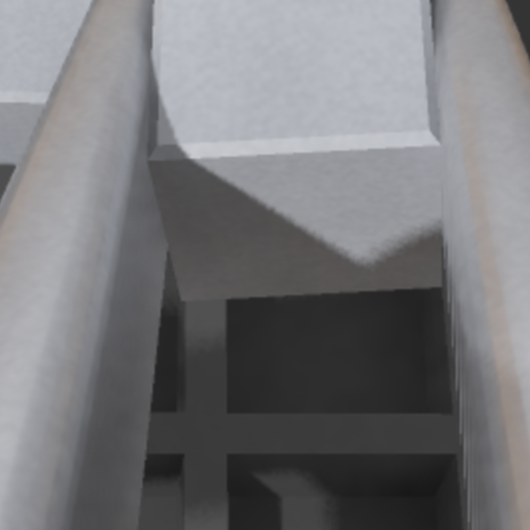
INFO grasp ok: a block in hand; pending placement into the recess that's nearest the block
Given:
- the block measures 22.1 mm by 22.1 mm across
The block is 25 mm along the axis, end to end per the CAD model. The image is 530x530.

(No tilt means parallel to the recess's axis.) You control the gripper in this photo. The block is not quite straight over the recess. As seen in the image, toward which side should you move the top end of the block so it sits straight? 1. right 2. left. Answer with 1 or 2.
1

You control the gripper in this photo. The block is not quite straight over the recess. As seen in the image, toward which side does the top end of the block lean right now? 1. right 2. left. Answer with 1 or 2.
2

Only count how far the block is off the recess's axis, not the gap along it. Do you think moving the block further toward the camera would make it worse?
Yes

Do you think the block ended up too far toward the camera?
Yes

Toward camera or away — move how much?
5.3 mm away from the camera.

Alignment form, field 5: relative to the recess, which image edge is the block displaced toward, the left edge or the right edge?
Left edge

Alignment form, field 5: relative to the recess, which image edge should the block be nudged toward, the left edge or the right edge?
Right edge

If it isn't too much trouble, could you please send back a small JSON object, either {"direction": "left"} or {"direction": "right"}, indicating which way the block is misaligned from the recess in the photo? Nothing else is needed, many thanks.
{"direction": "left"}
